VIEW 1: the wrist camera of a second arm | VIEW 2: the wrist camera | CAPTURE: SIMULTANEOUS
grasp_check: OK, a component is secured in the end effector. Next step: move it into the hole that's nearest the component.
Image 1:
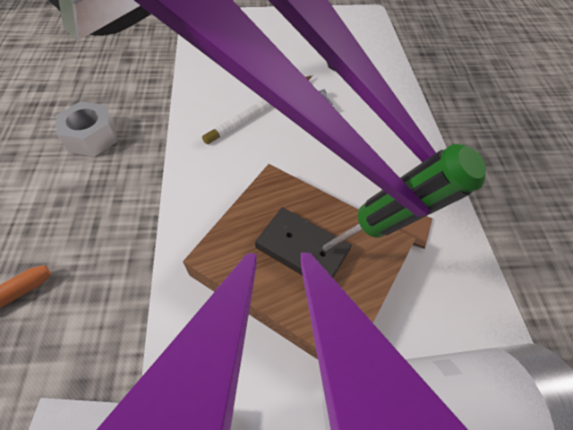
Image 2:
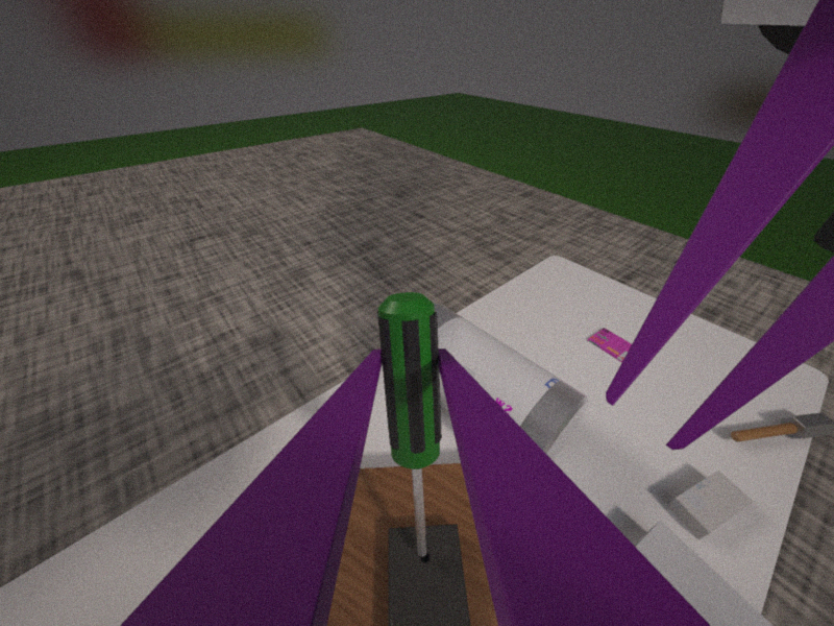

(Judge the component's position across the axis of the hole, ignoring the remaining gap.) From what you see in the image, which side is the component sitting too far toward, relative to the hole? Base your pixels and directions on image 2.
The left
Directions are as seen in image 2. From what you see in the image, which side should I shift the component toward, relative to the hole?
The right
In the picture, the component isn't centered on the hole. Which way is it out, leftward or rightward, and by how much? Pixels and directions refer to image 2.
Leftward, 1 mm
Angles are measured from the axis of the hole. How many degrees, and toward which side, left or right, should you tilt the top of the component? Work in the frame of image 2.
5.2 degrees, right
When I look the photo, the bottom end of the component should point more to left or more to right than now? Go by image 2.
left
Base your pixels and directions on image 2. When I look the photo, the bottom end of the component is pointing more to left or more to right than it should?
right
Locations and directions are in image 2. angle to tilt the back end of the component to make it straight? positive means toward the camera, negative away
+22.3°
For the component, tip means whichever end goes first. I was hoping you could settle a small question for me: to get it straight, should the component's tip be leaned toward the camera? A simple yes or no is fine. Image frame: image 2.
No
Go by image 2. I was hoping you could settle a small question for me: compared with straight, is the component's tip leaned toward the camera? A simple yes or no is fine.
Yes
